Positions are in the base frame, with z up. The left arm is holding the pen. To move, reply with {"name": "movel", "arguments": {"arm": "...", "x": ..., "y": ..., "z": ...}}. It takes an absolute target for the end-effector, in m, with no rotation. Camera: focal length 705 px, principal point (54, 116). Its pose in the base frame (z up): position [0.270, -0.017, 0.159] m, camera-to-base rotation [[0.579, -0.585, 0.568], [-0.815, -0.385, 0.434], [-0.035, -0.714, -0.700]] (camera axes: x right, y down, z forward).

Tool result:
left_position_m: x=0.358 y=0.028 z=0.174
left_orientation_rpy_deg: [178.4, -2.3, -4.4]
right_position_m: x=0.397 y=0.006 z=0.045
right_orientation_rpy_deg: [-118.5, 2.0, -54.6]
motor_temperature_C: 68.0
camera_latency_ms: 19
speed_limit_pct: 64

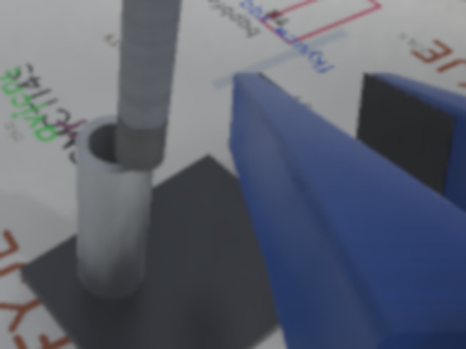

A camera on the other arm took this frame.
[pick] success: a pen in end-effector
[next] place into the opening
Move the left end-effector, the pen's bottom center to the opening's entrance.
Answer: {"name": "movel", "arguments": {"arm": "left", "x": 0.359, "y": 0.034, "z": 0.174}}

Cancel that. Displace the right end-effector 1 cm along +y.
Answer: {"name": "movel", "arguments": {"arm": "right", "x": 0.397, "y": 0.016, "z": 0.045}}
